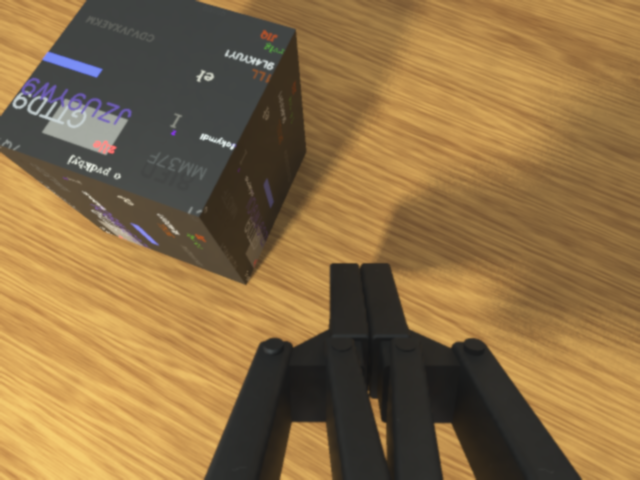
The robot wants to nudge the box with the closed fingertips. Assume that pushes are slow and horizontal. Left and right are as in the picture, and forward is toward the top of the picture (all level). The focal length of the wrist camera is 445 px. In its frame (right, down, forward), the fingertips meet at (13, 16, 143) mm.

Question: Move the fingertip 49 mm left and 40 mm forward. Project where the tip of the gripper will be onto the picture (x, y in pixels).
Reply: (216, 180)

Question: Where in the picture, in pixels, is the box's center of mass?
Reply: (183, 146)

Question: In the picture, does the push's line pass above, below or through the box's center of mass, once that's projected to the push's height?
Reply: Through it

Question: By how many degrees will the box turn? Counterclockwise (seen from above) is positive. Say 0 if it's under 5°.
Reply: 0
